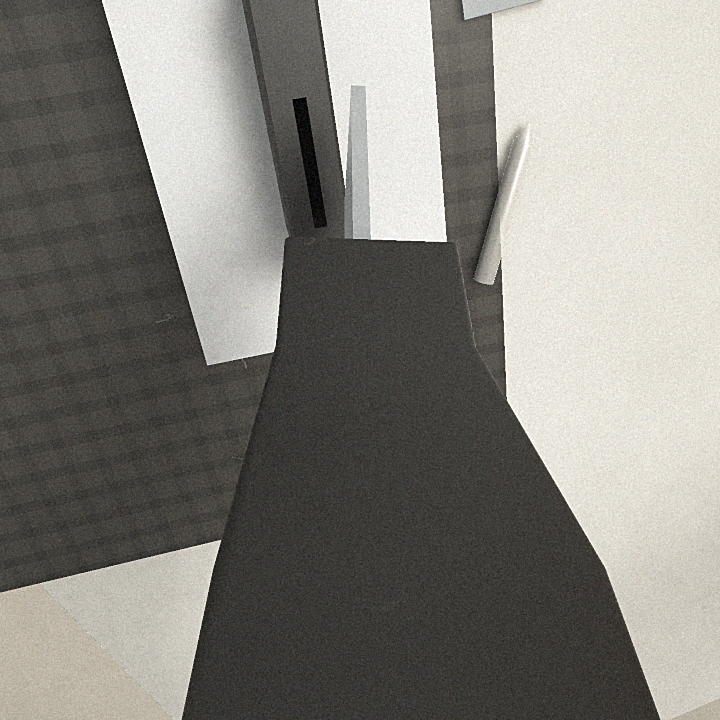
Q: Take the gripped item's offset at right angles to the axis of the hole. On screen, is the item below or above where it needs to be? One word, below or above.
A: above
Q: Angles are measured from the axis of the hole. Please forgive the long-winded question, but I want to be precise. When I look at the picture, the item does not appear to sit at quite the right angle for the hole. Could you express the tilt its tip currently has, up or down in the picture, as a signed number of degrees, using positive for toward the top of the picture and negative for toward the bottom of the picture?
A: +29°
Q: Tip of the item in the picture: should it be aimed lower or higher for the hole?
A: lower
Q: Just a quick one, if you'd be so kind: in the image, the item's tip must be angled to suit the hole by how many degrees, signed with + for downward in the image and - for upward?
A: +29°
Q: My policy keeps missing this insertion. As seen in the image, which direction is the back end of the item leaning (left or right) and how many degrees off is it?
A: Left, 8 degrees
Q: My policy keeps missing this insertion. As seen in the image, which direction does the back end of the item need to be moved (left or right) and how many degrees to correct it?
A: Right, 8 degrees
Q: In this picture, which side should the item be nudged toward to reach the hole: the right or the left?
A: It should be nudged toward the left.
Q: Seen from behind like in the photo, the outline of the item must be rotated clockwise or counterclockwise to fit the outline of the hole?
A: counterclockwise
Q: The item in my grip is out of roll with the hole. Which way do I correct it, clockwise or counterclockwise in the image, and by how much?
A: Counterclockwise, by 9°.
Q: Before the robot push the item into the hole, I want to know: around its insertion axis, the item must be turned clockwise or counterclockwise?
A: Counterclockwise
